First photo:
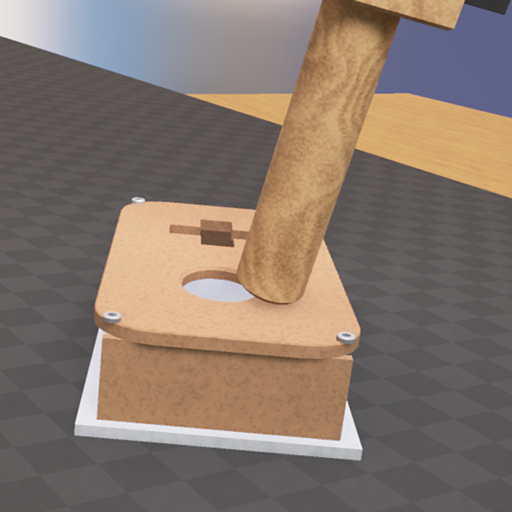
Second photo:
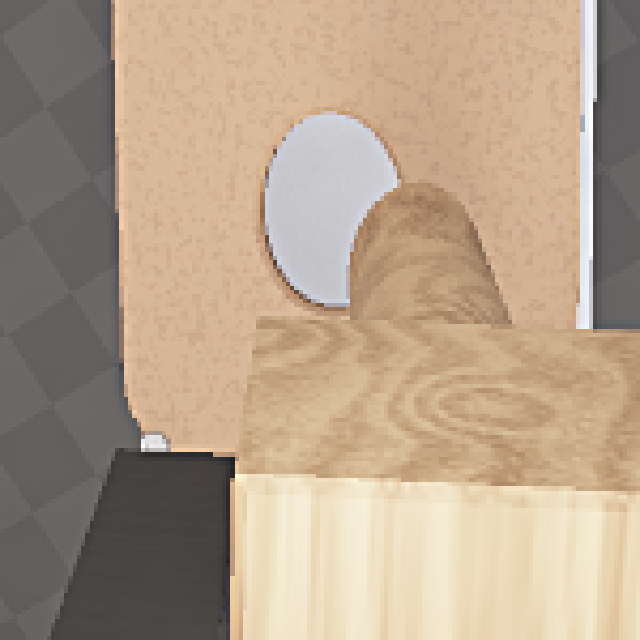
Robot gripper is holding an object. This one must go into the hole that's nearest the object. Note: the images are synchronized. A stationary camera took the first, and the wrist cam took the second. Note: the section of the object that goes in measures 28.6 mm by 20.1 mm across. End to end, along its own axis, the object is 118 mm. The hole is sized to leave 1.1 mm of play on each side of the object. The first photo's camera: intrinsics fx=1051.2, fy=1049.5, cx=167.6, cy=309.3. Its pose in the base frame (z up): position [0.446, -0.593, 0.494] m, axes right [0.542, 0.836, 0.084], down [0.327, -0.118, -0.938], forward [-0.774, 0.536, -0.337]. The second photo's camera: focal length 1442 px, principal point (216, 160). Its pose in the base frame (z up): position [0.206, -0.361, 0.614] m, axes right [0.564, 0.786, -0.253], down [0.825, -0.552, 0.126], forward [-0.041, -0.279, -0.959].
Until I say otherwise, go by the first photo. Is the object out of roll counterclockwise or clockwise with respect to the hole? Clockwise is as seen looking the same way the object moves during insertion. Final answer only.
Clockwise

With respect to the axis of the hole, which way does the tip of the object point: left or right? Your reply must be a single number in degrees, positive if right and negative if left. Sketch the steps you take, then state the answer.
Tip at (269, 284)
50 mm back along its center line: (324, 118)
If it were straight, that would be at (290, 108)
The difference has a component of 34.2 px right
At about 3.77 px/mm, that's 34.2 / 3.77 = 9.1 mm
Its back end leans asin(9.1 / 50) = 10° that way, so its tip points left
So: -10

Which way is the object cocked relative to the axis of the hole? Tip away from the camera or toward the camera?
Away

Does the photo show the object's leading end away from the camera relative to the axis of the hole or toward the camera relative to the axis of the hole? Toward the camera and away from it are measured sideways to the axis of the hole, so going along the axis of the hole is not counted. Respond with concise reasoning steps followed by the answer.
The first photo: tip at (269, 284), hole at (219, 282)
The second photo: tip at (415, 273), hole at (329, 213)
Let g be the gap along the axis, d the offset away from the first photo's camera, and s the offset to the right in the first photo
s ≈ 14.1 mm
In the first photo it looks 1.0 mm out along the axis: 0.95 g + 0.31 d - 0.01 s = 1.0
In the second photo it looks -3.4 mm out along the axis: 0.24 g - 0.71 d - 0.66 s = -3.4
Solving: g = 3.5 mm, d = -7.1 mm
So: Toward

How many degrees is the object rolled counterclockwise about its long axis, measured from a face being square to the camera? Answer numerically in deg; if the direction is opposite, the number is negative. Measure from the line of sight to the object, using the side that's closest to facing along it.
7

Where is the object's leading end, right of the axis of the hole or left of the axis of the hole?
Right
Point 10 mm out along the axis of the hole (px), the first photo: (223, 250)
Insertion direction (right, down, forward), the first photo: [-0.08, 0.94, 0.34]
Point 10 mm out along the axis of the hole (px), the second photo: (317, 224)
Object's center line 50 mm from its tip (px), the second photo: (439, 397)
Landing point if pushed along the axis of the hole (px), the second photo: (417, 268)
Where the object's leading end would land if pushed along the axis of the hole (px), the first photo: (267, 296)

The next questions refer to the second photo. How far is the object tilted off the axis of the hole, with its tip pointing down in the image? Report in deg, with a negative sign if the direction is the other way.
-5
